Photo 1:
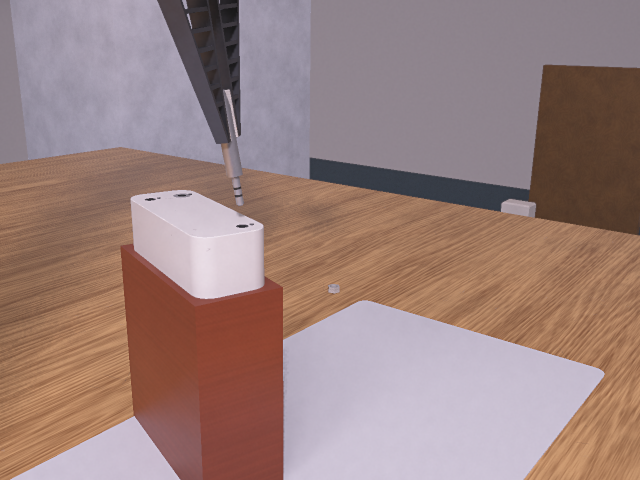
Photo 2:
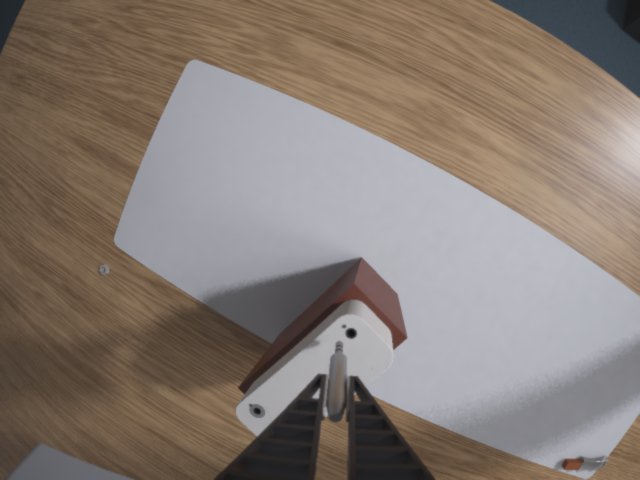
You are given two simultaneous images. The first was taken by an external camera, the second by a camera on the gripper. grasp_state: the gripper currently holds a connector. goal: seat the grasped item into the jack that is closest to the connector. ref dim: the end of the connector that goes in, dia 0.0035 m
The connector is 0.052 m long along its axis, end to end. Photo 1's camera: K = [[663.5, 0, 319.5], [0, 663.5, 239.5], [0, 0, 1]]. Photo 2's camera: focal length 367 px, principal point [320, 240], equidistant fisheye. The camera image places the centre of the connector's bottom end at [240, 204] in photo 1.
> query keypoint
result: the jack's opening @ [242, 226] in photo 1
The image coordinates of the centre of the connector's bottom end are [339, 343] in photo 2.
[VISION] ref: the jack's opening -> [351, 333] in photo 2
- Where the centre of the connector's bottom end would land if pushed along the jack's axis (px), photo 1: [240, 223]

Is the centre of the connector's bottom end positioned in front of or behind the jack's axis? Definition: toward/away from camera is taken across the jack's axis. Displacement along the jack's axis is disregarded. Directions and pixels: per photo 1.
Behind

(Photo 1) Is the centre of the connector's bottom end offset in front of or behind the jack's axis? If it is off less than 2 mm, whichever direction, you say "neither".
Behind
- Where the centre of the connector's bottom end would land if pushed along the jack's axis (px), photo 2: [341, 337]
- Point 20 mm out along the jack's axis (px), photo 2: [347, 349]

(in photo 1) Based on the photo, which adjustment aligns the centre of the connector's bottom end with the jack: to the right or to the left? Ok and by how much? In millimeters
0.6 mm right
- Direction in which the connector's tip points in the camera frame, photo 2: [0.07, -0.23, 0.97]
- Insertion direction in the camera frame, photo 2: [0.15, -0.09, 0.98]
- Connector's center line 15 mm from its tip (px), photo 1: [234, 173]
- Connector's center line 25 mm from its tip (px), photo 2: [337, 374]
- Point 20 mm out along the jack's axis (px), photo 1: [241, 182]
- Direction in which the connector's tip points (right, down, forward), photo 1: [0.14, 0.93, 0.34]

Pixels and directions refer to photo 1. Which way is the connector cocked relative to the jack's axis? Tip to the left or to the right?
Right

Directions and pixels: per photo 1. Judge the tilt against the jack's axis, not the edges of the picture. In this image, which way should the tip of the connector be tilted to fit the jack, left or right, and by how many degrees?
Left, 9 degrees

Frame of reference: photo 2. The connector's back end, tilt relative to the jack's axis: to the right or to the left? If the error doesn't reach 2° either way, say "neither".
Right

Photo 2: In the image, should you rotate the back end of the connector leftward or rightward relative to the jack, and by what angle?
Leftward, 6°

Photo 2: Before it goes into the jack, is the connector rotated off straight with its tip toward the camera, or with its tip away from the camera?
It's rotated with its tip toward the camera.
